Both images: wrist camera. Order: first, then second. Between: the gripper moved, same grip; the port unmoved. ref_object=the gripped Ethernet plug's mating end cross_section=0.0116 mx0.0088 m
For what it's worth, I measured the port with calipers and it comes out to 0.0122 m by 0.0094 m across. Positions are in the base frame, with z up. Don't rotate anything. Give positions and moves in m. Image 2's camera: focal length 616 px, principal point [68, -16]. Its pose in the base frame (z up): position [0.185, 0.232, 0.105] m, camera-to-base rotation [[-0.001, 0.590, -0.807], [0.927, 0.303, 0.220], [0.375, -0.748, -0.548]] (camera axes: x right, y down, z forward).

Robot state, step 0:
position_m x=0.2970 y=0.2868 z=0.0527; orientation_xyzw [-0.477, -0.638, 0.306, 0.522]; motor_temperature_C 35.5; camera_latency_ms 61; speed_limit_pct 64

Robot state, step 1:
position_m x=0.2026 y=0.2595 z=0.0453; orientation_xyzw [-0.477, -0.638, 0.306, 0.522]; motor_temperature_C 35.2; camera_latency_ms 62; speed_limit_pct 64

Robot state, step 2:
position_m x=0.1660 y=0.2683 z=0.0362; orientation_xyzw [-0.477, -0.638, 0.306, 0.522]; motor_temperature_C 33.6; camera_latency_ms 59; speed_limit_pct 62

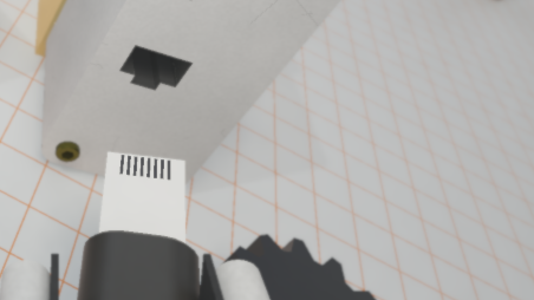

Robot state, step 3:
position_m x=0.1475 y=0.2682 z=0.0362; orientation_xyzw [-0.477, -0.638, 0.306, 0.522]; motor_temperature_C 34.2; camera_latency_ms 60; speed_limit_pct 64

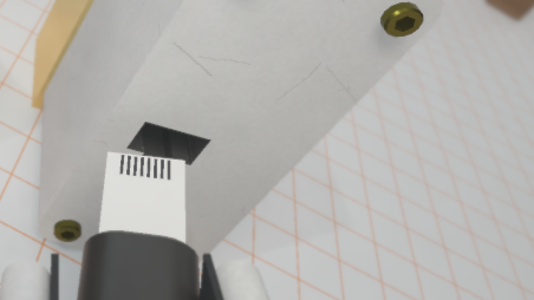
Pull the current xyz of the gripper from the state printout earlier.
x=0.1475 y=0.2682 z=0.0362
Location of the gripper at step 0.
x=0.2970 y=0.2868 z=0.0527
